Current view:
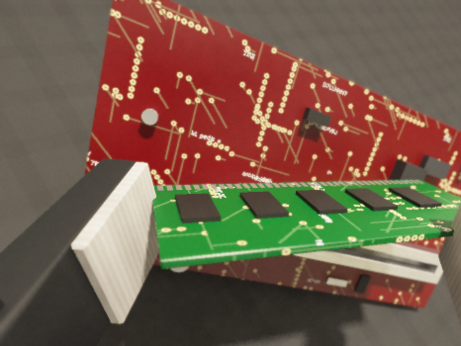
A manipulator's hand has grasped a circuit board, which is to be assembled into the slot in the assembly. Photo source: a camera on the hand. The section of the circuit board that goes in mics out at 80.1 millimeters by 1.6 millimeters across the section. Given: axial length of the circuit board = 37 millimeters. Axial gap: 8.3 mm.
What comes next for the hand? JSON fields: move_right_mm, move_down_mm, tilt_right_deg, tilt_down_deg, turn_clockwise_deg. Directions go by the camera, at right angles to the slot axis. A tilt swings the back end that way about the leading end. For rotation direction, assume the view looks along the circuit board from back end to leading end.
{"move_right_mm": 16.1, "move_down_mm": 26.9, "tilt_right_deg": -7, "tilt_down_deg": -3, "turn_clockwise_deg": 15}
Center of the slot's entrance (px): [346, 249]
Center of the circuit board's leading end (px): [307, 184]
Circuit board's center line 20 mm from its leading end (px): [340, 210]
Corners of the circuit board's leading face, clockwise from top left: [158, 185], [415, 179], [413, 184], [159, 191]
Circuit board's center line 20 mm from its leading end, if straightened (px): [331, 207]
